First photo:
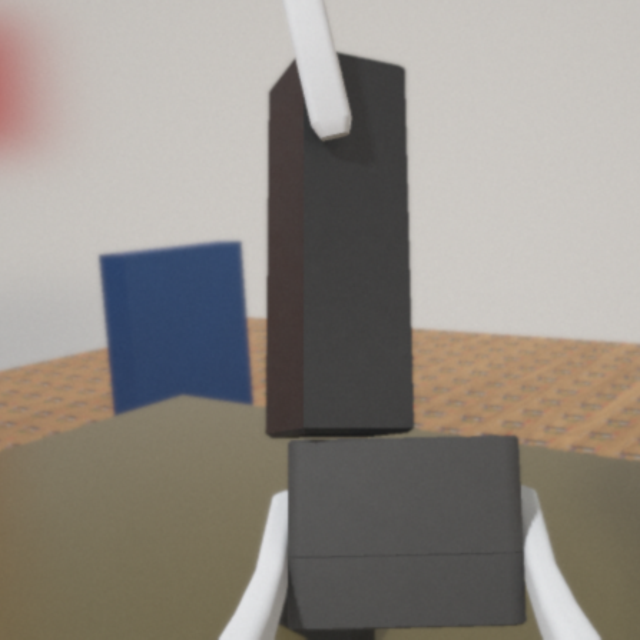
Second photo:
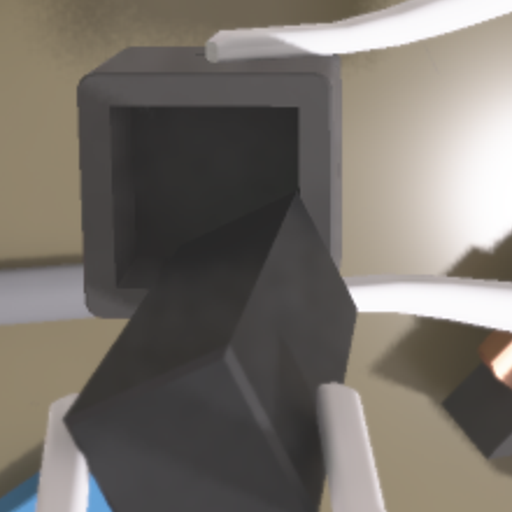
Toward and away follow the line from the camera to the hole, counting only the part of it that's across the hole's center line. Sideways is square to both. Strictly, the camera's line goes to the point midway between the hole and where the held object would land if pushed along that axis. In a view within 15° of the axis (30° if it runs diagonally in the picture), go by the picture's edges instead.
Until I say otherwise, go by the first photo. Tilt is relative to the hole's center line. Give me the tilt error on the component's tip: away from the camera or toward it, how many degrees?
Toward the camera, 2°

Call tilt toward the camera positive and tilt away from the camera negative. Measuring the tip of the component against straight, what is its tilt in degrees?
+2°

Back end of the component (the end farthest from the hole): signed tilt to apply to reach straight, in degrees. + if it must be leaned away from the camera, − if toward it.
-2°

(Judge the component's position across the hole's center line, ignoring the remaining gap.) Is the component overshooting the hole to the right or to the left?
left

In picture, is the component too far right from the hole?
No

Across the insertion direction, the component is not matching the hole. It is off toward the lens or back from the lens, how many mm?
Toward the lens, 7 mm.

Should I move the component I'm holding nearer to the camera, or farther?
I should move it farther.

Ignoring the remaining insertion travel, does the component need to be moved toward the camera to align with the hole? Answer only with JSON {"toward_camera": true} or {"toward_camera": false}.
{"toward_camera": false}
